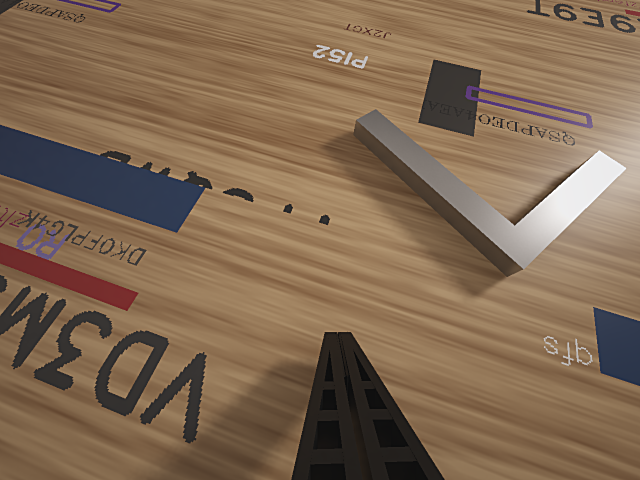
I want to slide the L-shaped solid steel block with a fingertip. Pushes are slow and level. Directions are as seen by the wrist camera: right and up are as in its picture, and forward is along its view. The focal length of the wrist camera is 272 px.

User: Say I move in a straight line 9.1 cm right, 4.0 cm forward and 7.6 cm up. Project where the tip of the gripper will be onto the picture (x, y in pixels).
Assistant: [510, 166]

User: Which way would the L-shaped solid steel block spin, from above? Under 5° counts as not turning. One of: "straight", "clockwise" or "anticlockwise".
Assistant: straight
